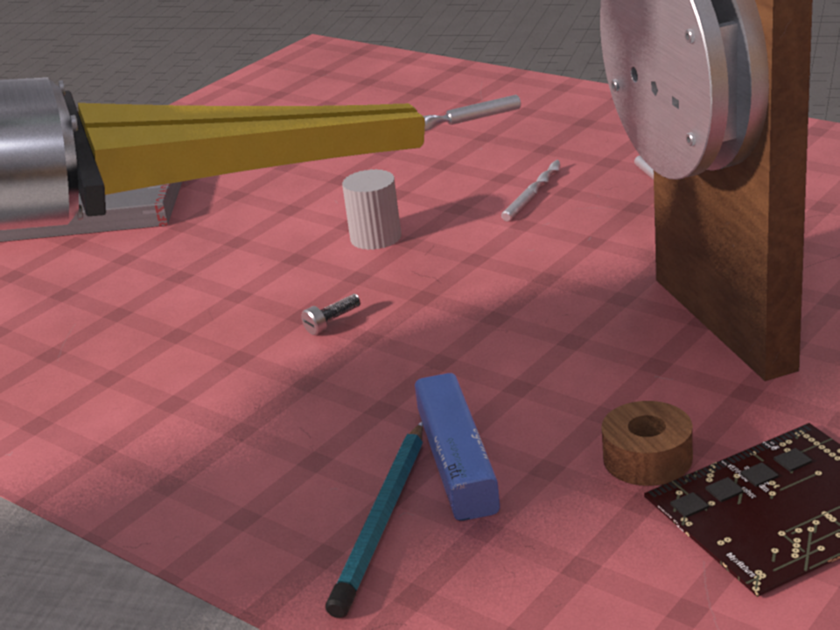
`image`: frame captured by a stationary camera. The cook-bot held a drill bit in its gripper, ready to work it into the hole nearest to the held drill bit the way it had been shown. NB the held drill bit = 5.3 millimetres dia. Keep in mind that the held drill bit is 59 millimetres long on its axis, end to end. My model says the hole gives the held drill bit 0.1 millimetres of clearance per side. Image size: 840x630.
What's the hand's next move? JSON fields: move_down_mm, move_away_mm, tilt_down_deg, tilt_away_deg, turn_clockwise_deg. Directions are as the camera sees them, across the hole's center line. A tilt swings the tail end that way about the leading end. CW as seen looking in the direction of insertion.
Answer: {"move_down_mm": -0.1, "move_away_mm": 0.0, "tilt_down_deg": 0, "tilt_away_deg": 0, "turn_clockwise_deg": 0}
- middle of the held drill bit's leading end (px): [518, 101]
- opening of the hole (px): [634, 74]
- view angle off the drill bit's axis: 70.9°
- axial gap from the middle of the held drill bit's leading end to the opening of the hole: 44.9 mm
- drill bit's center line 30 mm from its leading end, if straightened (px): [438, 120]
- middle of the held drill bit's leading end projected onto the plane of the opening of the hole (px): [634, 74]
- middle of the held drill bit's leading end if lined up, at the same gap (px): [518, 101]
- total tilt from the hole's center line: 0.1°
